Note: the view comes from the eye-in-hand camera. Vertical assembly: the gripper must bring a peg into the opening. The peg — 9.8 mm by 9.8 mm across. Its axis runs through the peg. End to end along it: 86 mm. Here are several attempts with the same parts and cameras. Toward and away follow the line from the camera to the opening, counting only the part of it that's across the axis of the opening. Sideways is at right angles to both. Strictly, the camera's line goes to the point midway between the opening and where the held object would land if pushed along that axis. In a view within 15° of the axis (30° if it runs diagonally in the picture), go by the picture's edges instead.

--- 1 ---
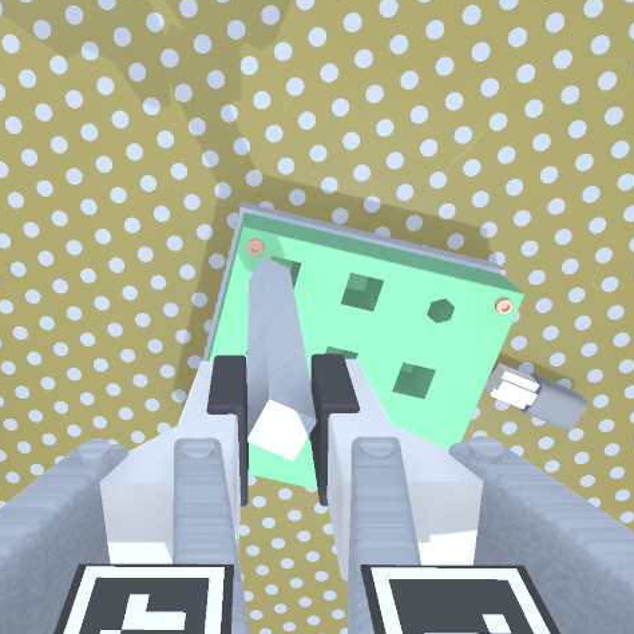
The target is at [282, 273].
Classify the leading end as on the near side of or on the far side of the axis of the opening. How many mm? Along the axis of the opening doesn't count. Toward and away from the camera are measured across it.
1.8 mm to the near side
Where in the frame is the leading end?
[269, 274]
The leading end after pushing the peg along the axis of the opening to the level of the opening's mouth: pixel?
[268, 269]

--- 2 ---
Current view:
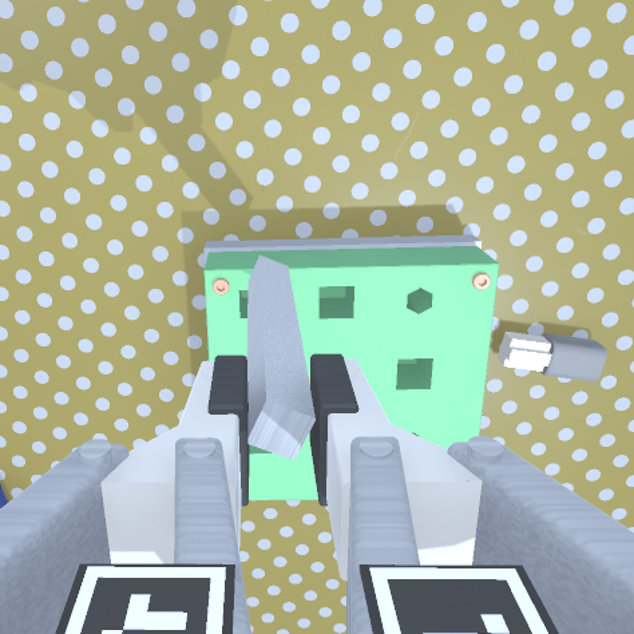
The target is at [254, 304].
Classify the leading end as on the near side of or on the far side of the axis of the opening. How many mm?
12.0 mm to the near side
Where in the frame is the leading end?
[267, 273]
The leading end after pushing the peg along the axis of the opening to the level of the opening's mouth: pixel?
[267, 269]

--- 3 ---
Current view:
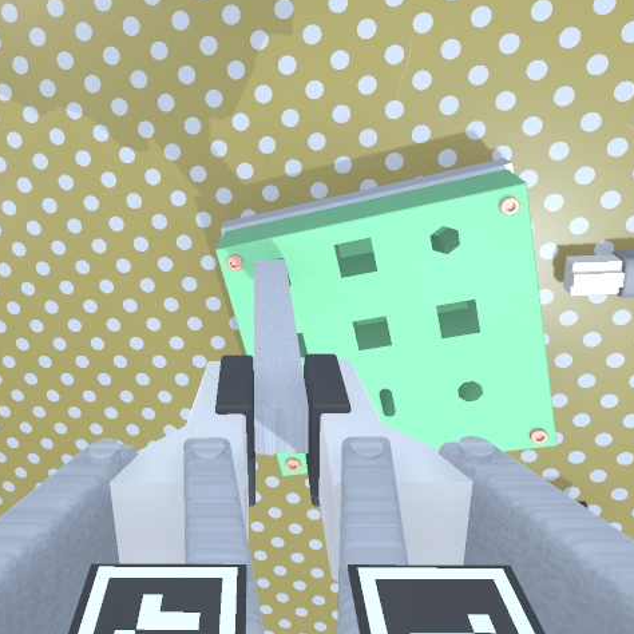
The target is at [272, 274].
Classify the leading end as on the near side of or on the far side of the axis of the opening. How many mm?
1.5 mm to the near side
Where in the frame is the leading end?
[270, 274]
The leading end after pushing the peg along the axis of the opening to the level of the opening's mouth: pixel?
[271, 269]

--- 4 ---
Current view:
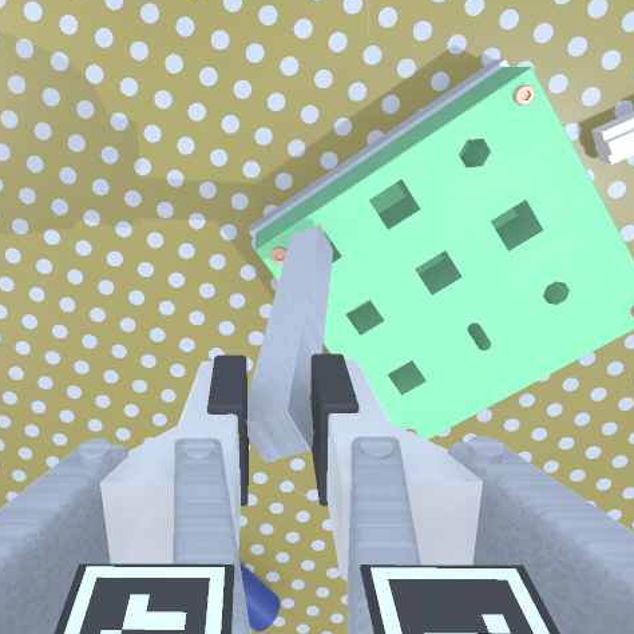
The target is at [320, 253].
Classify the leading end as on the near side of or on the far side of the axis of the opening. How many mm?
4.7 mm to the near side
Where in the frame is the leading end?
[312, 243]
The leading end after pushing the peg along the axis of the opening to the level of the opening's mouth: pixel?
[311, 240]

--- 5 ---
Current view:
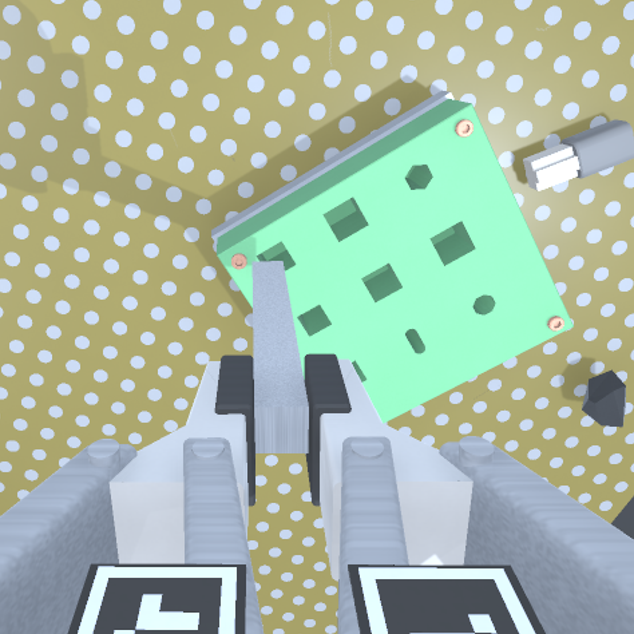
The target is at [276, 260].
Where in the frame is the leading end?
[267, 275]
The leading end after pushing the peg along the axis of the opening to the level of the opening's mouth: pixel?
[264, 260]

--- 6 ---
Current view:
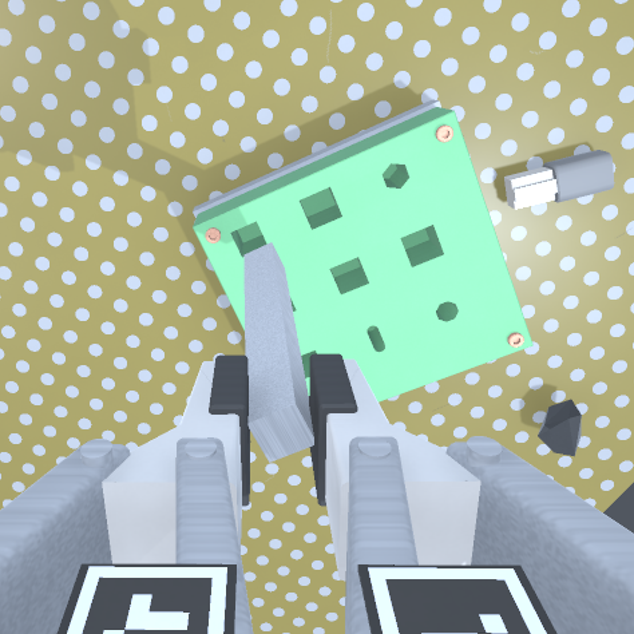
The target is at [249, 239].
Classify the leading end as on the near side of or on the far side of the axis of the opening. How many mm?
0.9 mm to the far side
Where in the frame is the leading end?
[264, 261]
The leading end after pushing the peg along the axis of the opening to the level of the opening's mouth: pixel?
[263, 241]
